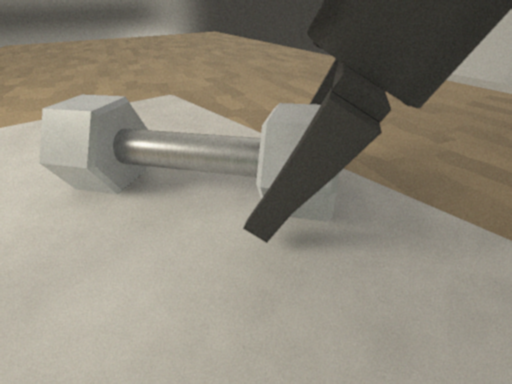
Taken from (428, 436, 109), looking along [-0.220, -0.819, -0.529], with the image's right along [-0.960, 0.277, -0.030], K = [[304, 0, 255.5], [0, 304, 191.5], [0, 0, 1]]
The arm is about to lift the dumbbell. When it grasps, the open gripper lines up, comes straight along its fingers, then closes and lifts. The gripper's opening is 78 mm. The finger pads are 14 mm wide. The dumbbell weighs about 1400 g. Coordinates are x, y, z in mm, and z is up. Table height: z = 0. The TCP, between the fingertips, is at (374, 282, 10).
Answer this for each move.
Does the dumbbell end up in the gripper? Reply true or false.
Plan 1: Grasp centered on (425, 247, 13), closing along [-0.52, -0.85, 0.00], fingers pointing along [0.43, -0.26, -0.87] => true
